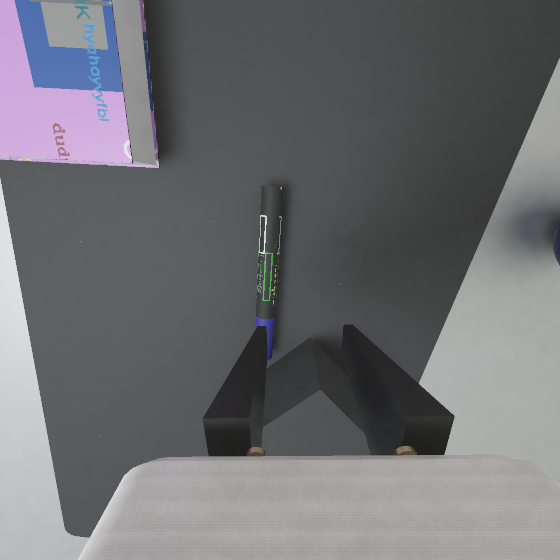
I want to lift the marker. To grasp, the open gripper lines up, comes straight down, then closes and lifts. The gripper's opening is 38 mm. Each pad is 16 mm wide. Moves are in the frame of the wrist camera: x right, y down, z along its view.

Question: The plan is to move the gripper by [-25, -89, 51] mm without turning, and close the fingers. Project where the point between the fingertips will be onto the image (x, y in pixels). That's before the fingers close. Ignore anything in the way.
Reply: [261, 195]

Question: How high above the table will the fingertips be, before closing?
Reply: 8 mm

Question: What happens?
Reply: It's held firmly, and lifts cleanly.
